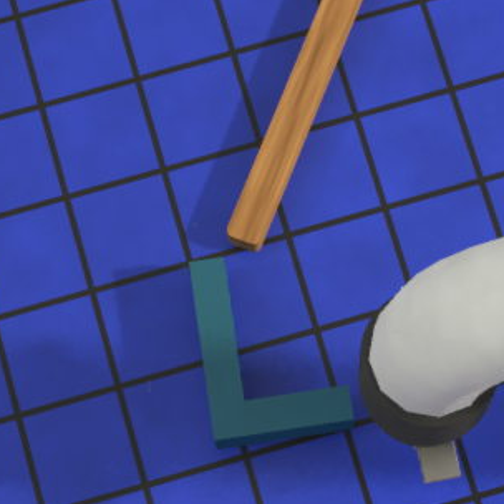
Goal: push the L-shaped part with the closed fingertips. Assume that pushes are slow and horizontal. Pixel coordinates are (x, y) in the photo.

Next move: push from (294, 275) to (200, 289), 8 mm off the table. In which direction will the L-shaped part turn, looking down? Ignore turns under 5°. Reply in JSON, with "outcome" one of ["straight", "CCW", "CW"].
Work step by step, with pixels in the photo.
In the photo, it goes mostly left.
The center of mass is at (248, 375).
The push's line passes above the center of mass.
Pushing left, above the center of mass, turns it counterclockwise.
Answer: {"outcome": "CCW"}
